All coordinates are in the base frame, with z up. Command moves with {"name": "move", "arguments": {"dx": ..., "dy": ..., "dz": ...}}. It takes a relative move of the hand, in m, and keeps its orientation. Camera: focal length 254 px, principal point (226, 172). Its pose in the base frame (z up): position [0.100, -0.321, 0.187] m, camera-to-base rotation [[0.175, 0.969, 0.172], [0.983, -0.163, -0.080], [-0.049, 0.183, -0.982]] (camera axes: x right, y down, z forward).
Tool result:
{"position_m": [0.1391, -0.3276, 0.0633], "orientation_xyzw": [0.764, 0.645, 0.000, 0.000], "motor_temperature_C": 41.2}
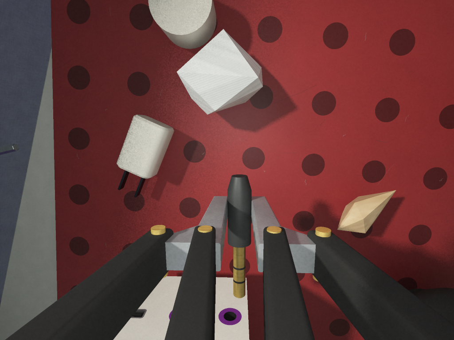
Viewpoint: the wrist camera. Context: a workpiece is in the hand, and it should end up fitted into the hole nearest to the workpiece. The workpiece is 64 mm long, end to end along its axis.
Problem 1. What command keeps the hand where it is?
{"name": "move", "arguments": {"dx": 0.0000, "dy": 0.0000, "dz": 0.0000}}

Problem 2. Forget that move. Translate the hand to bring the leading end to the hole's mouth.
{"name": "move", "arguments": {"dx": 0.0103, "dy": -0.0067, "dz": 0.0014}}
